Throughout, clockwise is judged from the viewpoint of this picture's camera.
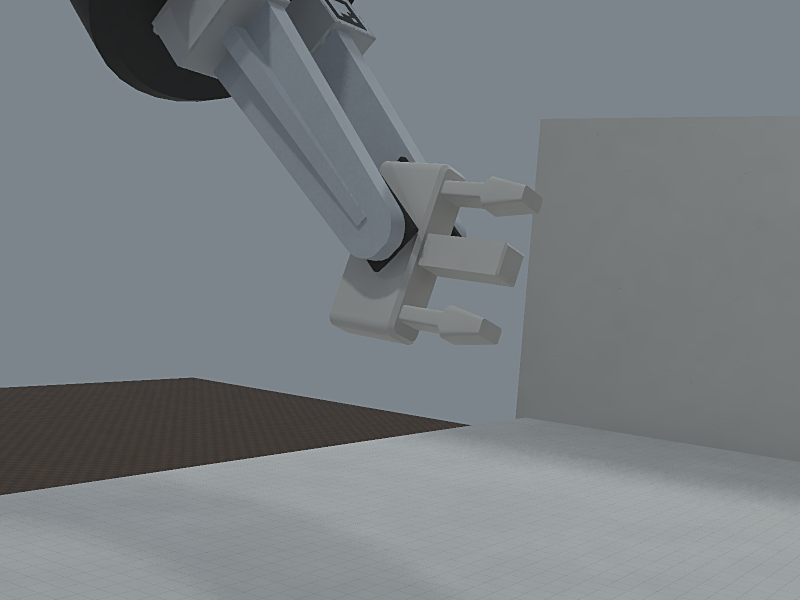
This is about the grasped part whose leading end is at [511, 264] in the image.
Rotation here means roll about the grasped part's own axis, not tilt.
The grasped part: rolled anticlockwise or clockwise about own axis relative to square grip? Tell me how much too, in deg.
Clockwise, 15 degrees
